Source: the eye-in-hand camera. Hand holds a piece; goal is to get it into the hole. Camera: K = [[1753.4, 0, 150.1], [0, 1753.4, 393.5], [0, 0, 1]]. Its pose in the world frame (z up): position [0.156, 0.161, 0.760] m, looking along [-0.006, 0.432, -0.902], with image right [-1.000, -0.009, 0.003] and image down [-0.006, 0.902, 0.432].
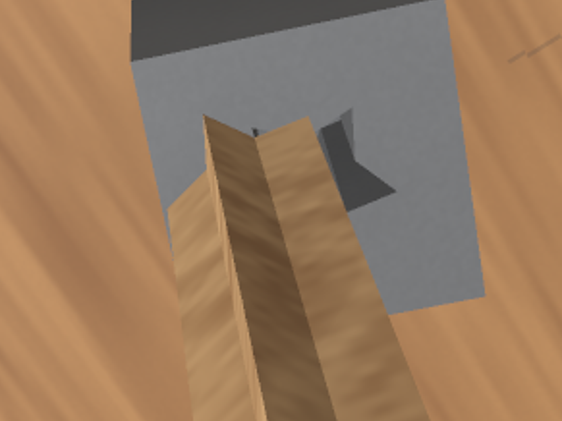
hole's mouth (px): x=313, y=182
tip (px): x=251, y=184
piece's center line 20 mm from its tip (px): x=273, y=264
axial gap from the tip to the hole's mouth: 0.0102 m
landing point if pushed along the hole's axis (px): x=246, y=150
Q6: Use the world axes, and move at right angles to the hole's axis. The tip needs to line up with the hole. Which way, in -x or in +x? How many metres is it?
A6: -x, 0.0066 m
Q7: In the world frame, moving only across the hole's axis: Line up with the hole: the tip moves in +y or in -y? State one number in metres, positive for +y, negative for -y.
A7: +0.0032
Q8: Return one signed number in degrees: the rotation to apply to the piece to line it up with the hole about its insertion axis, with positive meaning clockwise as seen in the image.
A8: -13
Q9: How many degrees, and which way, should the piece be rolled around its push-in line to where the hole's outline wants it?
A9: 13° counterclockwise.
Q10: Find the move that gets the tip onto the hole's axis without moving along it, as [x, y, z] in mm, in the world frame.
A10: [-6.6, 3.2, 0.0]
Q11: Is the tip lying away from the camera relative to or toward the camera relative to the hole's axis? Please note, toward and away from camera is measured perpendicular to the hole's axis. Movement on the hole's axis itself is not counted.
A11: toward
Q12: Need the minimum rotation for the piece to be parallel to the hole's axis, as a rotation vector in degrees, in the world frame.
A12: [0, 2, 0]
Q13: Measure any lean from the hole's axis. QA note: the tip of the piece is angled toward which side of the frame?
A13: Left
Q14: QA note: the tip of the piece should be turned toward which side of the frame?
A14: Right
